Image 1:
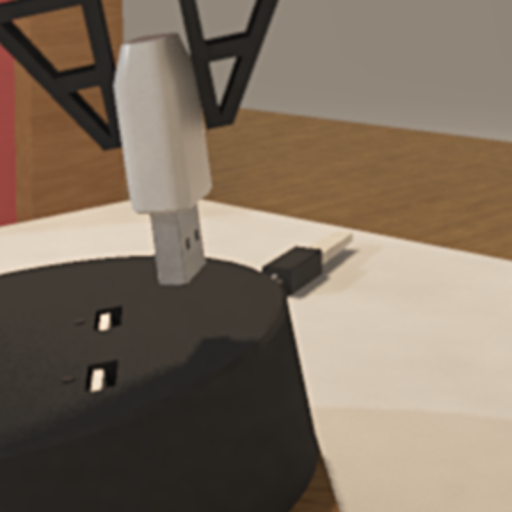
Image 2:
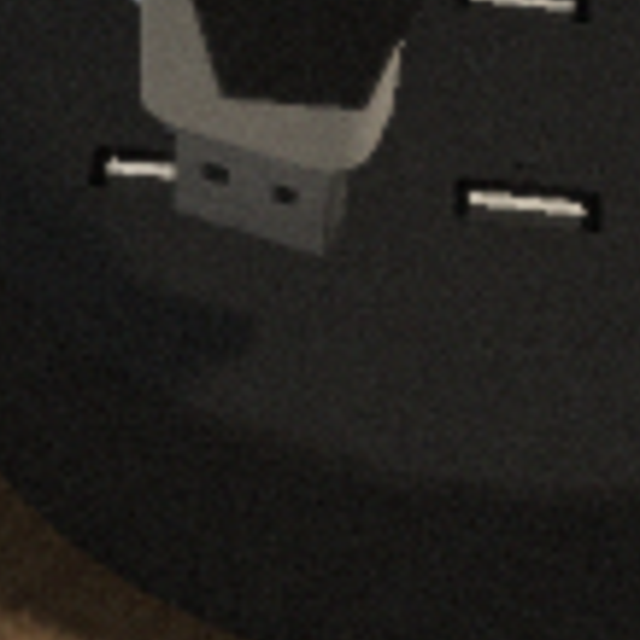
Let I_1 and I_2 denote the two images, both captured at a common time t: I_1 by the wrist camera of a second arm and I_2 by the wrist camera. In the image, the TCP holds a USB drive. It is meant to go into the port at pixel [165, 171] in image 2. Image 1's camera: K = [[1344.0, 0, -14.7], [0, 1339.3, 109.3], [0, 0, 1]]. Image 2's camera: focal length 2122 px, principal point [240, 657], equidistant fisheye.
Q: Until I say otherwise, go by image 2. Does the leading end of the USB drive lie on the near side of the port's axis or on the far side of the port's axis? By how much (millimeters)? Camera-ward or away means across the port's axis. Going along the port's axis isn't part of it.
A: 15.7 mm to the near side
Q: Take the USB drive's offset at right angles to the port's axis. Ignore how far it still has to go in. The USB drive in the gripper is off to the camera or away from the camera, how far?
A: To the camera, 15.7 mm.
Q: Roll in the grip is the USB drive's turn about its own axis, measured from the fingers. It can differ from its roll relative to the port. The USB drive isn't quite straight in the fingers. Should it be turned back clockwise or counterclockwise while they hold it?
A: It should be turned back counterclockwise, 17 degrees.
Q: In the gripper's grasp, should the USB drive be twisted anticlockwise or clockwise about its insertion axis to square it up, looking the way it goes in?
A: Anticlockwise
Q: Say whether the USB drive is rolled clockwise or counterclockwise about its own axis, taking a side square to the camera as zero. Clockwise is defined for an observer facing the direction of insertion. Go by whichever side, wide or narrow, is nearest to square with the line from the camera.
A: clockwise
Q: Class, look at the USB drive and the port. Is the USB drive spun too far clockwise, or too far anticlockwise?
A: clockwise
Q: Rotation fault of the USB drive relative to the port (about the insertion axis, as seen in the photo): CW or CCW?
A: CW
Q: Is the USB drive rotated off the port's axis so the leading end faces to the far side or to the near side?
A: far side
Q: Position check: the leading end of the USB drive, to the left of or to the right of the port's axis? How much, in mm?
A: 7.4 mm right
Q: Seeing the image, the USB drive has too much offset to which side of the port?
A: The right
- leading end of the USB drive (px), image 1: [183, 274]
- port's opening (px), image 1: [101, 375]
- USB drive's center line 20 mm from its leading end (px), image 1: [166, 152]
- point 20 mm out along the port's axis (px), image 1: [73, 252]
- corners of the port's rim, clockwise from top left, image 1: [87, 364], [118, 359], [116, 386], [83, 391]
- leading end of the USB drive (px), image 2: [257, 213]
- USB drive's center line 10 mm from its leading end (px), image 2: [264, 123]
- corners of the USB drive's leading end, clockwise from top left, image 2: [194, 170], [343, 217], [323, 259], [171, 210]
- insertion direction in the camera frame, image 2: [-0.05, 0.54, 0.84]
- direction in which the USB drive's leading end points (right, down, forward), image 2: [-0.04, 0.48, 0.88]
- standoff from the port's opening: 11.1 mm
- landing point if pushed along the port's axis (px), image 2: [250, 313]
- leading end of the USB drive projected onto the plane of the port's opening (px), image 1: [197, 341]
